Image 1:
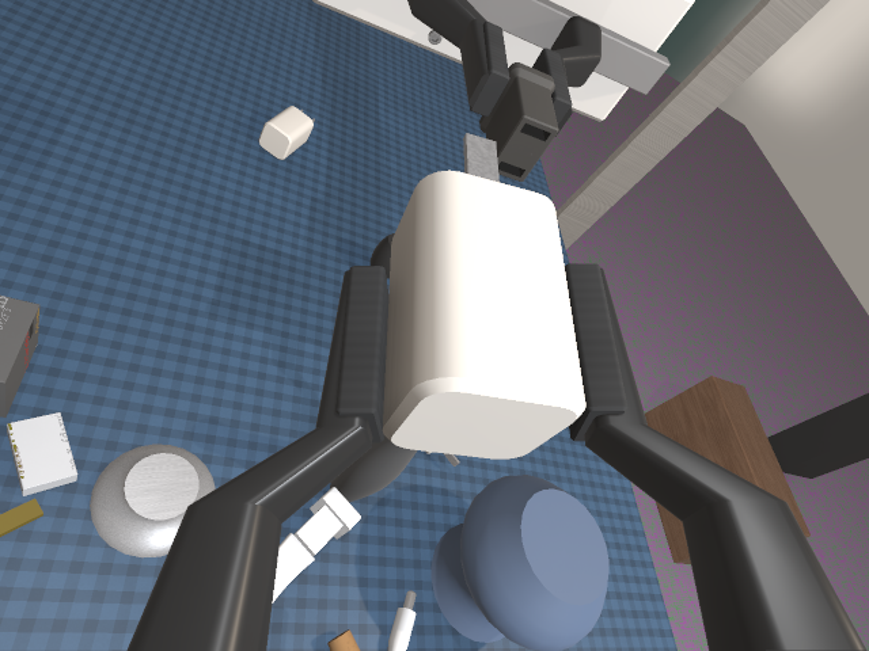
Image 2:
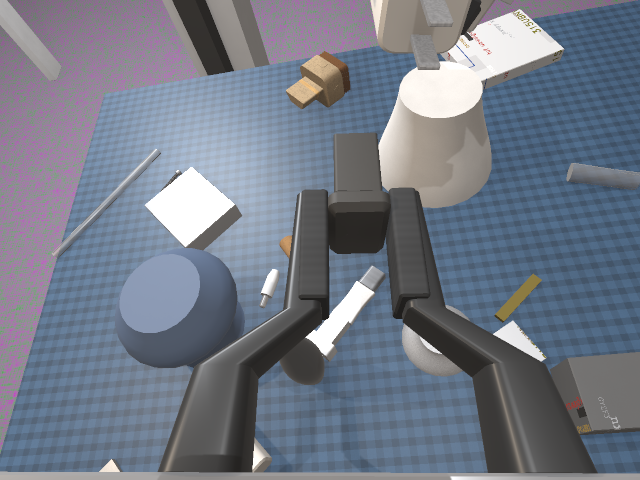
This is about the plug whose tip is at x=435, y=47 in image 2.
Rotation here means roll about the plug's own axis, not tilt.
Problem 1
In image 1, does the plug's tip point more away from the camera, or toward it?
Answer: Away

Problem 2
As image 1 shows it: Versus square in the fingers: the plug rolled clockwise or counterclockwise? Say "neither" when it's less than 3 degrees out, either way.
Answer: Clockwise

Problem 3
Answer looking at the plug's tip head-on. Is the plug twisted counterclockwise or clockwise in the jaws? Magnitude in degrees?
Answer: Counterclockwise, 20 degrees
